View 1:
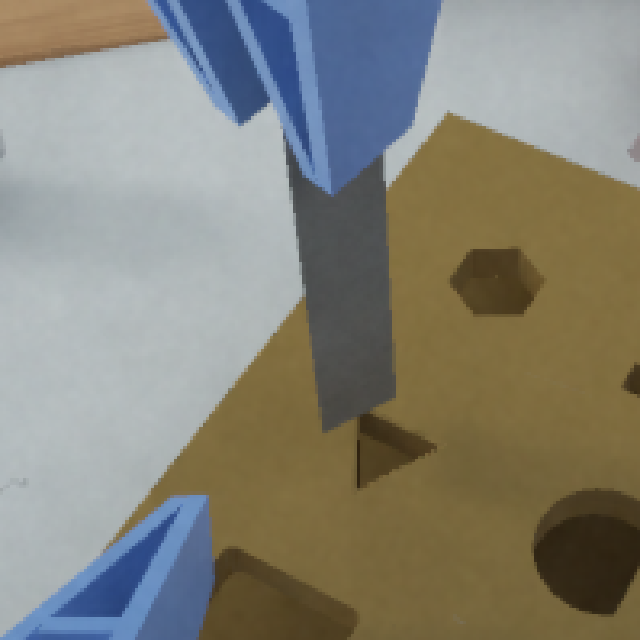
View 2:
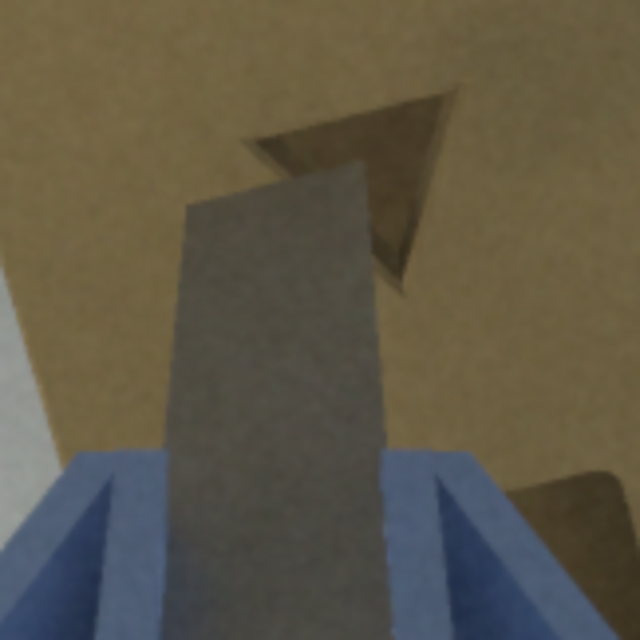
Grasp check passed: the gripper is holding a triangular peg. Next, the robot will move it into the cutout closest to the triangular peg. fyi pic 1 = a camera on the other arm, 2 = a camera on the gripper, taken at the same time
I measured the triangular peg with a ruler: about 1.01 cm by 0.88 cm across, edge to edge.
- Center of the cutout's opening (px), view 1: (385, 445)
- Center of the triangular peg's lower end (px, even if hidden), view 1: (348, 400)
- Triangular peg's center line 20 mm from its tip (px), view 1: (338, 299)
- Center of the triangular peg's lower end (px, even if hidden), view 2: (288, 229)
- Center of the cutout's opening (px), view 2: (371, 173)
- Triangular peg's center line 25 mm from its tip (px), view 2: (289, 377)
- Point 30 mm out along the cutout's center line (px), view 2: (387, 340)
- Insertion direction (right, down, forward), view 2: [0.00, -0.23, 0.97]
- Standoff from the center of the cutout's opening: 0.67 cm
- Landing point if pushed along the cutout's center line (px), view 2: (288, 195)
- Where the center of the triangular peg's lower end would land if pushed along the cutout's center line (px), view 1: (351, 429)
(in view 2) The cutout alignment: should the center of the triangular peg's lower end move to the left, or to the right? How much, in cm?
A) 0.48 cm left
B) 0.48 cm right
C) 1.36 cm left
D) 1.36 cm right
B
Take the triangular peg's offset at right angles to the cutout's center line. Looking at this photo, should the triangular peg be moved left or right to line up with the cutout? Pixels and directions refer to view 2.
It should be moved right.
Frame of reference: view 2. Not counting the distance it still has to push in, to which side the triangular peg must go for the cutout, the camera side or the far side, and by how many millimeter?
To the camera side, 1.1 mm.
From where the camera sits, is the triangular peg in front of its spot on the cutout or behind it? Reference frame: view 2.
behind
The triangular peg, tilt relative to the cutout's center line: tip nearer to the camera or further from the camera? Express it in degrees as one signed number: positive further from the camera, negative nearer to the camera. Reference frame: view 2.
0.0
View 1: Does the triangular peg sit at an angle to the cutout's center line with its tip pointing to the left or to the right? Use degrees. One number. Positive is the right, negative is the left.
+0.1
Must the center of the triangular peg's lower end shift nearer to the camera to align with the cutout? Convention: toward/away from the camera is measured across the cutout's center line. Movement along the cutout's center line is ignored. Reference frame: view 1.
Yes
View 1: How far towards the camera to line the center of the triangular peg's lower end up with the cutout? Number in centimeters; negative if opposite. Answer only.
+0.28
